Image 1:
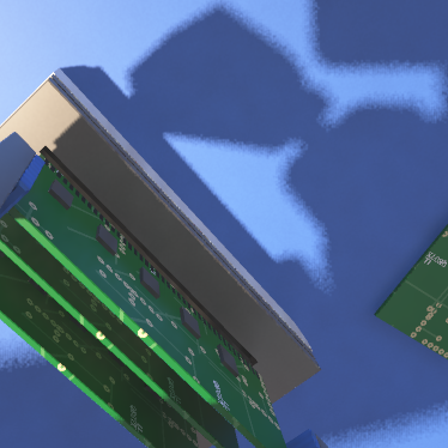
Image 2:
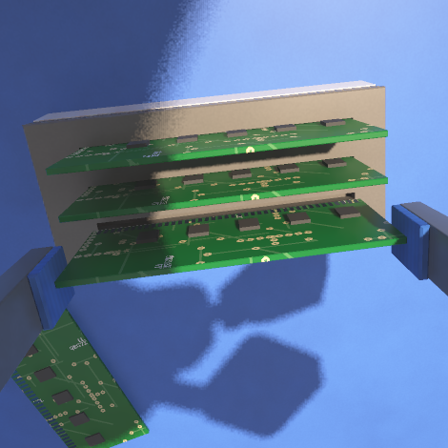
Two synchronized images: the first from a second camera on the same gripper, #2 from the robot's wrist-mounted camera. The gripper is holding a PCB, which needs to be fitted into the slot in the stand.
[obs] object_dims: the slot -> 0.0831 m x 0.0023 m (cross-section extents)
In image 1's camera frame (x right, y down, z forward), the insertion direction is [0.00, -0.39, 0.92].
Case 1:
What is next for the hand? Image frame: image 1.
It's lined up and straight, so slide it straight in.
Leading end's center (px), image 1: [158, 275]
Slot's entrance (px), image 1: [157, 264]
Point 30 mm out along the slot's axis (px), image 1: [162, 322]
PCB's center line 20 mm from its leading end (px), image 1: [161, 314]
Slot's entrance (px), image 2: [228, 211]
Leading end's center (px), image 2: [229, 216]
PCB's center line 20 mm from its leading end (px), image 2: [232, 238]
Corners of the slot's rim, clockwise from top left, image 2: [100, 222], [351, 192], [351, 199], [102, 229]
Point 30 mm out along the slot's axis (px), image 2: [232, 242]
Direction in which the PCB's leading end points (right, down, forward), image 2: [-0.10, -0.35, 0.93]
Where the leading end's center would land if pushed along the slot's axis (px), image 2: [228, 211]
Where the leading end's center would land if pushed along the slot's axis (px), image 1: [156, 264]

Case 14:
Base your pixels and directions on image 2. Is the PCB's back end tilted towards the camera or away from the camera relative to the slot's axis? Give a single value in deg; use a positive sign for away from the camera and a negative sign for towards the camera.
0.0
